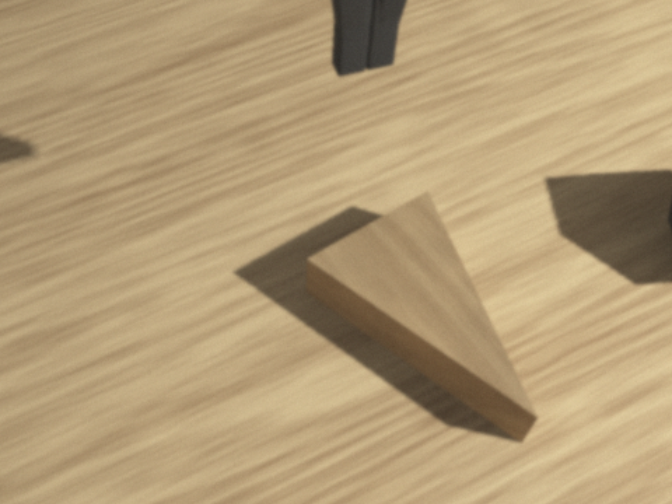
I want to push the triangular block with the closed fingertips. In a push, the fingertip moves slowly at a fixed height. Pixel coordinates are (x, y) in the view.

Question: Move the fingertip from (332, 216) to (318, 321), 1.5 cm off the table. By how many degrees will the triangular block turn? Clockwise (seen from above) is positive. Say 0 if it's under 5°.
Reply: -33

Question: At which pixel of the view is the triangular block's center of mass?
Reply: (416, 299)
